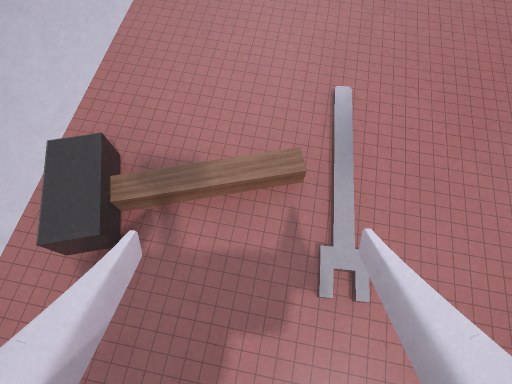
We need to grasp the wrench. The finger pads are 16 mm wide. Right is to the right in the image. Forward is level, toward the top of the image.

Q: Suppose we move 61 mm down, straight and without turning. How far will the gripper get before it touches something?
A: All the way

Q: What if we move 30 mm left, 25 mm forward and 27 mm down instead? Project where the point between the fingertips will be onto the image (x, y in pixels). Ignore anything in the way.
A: (202, 212)

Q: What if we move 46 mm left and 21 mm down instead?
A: (169, 250)

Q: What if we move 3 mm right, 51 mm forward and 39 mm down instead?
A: (255, 180)

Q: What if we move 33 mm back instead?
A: (249, 314)

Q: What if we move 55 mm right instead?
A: (361, 241)

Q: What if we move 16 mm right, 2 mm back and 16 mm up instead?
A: (286, 237)

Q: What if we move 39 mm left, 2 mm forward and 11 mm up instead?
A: (167, 231)
